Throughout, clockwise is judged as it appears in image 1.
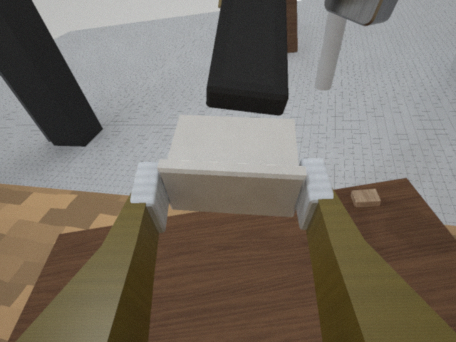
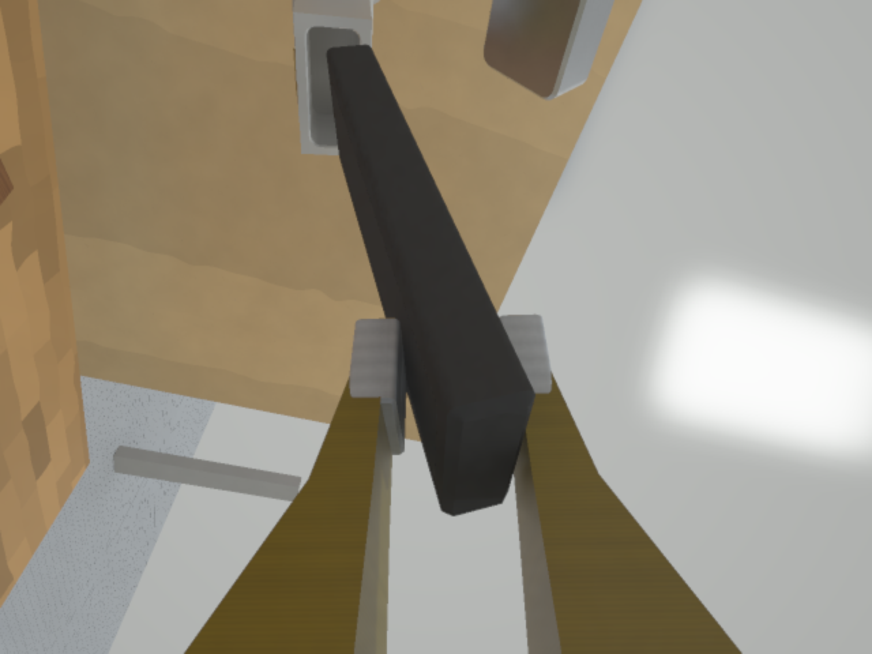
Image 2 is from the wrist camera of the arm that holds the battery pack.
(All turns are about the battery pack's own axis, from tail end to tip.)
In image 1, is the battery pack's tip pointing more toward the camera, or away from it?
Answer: Toward
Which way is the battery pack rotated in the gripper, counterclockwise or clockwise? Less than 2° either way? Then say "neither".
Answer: Counterclockwise
